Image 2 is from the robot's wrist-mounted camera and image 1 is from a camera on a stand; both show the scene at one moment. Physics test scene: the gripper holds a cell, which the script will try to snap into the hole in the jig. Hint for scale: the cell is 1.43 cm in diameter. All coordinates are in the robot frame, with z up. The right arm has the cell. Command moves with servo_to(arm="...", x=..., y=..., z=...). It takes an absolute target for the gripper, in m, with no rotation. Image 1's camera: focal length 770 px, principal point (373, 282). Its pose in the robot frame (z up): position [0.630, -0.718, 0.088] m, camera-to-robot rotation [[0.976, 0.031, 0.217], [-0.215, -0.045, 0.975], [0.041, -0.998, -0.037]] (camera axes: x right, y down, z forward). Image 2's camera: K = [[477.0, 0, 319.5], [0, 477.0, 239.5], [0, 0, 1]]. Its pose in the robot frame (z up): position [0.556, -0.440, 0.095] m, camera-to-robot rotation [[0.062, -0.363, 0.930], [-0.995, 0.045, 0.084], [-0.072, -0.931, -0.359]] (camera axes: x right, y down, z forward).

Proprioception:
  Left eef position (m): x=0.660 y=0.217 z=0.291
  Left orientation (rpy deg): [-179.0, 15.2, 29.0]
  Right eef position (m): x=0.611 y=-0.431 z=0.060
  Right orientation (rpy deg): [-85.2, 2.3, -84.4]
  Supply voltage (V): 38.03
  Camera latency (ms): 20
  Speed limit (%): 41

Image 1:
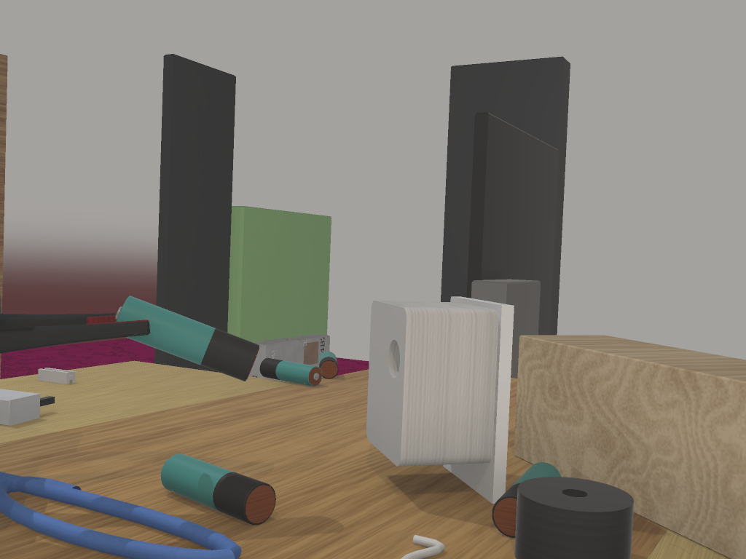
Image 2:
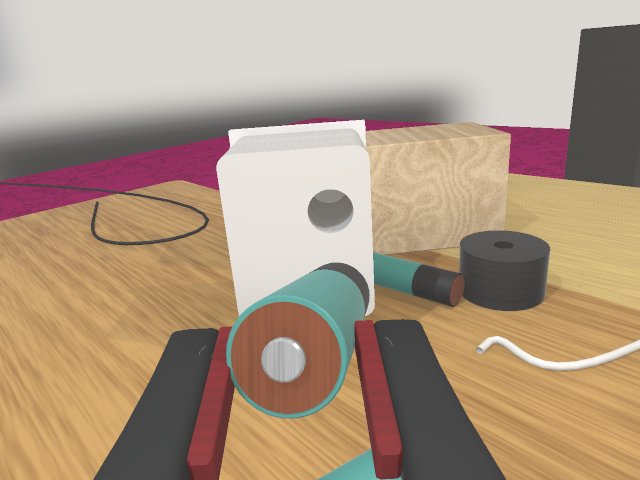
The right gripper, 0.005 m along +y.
servo_to(arm="right", x=0.611, y=-0.426, z=0.060)
